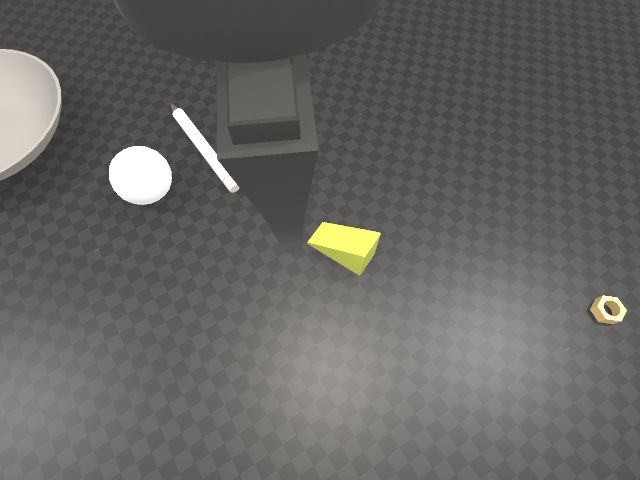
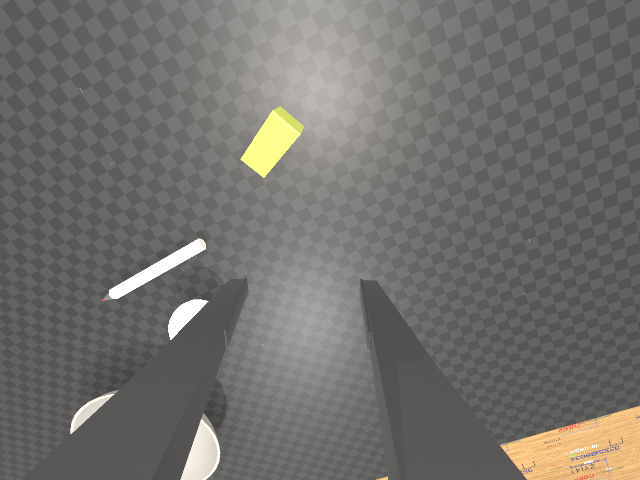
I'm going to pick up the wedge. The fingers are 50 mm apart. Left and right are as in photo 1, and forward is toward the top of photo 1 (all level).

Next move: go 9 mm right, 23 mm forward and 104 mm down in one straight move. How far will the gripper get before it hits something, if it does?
All the way
